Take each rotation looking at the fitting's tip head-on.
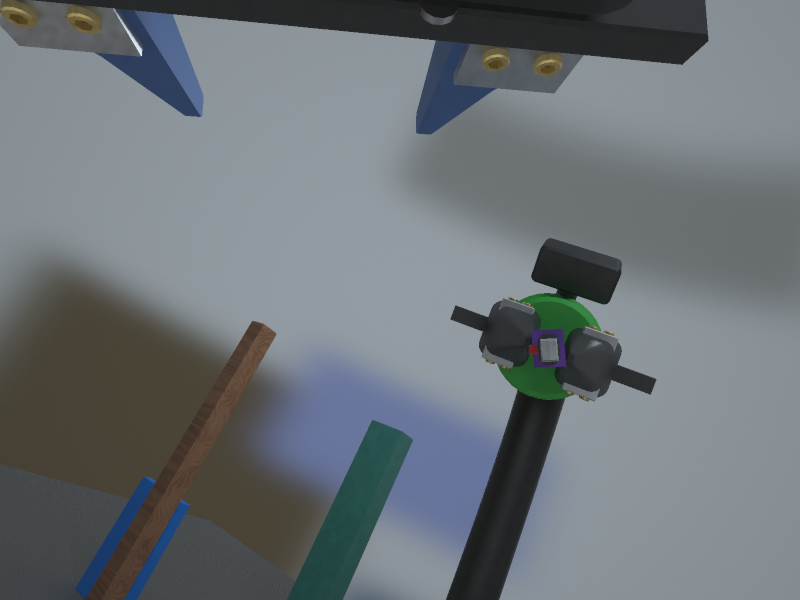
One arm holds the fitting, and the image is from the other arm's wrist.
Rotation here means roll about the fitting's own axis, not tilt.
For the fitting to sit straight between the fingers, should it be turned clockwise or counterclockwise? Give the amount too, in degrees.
Clockwise, 24°
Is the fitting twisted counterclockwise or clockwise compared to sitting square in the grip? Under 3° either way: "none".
Counterclockwise
